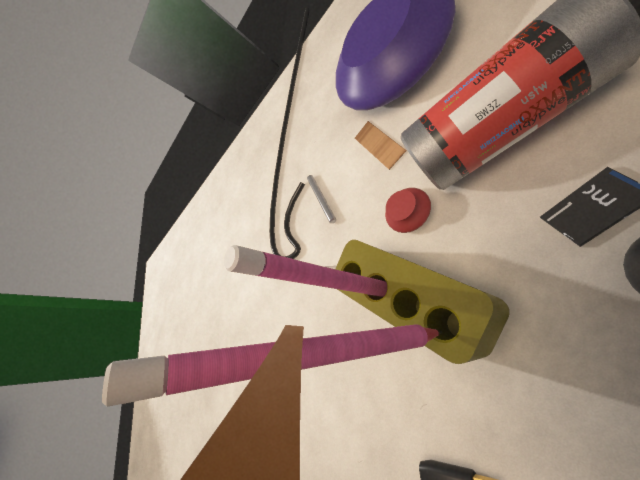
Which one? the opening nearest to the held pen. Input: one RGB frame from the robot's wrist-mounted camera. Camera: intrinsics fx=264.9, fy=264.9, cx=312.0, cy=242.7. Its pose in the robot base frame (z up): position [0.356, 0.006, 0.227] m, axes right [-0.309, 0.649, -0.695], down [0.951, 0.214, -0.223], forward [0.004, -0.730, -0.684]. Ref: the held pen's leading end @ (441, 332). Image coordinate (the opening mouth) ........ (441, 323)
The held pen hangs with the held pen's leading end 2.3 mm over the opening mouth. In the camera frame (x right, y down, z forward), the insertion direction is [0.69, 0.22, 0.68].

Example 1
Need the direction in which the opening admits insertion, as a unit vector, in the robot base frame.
[0.00, 0.00, -1.00]

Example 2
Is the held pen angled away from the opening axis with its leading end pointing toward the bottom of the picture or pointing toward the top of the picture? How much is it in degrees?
5.2 degrees up

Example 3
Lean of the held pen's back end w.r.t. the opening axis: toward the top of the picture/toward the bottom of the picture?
down

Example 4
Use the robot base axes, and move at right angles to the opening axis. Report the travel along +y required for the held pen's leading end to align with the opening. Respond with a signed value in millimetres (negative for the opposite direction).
-1.8

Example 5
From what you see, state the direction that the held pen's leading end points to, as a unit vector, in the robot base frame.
[-0.20, 0.21, -0.96]

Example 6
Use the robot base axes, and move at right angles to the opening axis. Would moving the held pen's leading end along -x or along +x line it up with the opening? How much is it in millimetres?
3.5 mm -x

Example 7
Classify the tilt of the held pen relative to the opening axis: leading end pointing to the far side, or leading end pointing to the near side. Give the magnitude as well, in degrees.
15.8 degrees to the near side

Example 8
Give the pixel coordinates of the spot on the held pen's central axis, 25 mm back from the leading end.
(407, 337)

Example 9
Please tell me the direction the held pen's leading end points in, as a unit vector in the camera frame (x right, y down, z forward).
[0.86, 0.07, 0.50]

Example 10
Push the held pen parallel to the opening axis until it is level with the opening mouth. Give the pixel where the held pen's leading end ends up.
(443, 332)
